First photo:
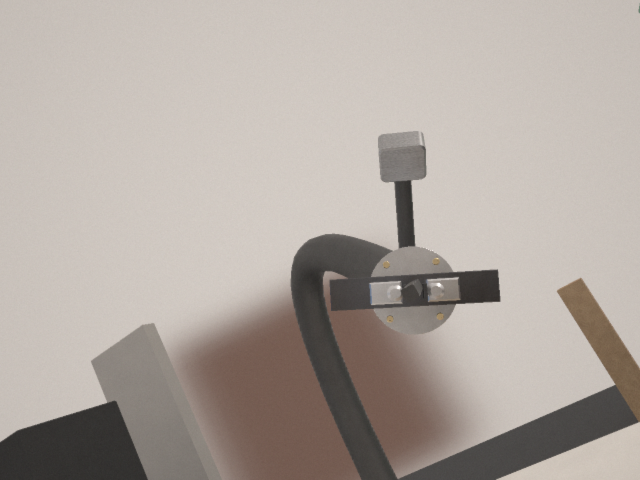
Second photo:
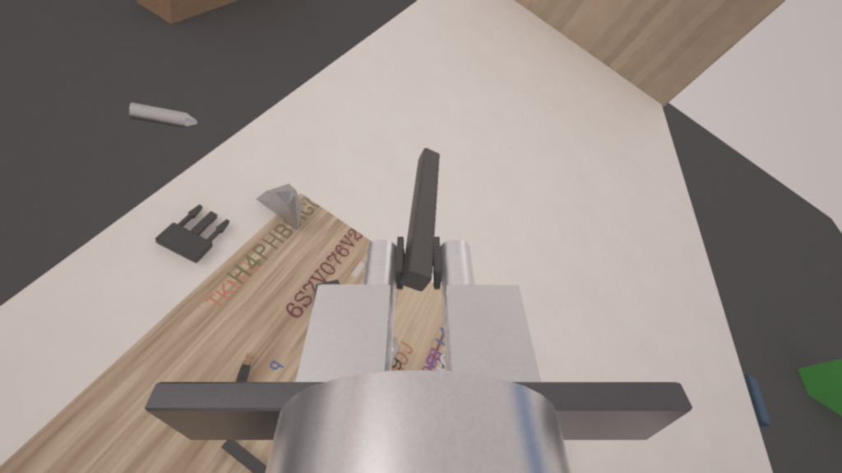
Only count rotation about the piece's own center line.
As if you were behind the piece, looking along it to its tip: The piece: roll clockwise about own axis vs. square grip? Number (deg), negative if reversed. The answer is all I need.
25

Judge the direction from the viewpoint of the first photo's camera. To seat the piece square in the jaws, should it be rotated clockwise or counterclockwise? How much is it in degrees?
Clockwise, 25 degrees

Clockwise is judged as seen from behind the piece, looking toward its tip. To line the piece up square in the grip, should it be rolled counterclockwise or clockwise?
Counterclockwise
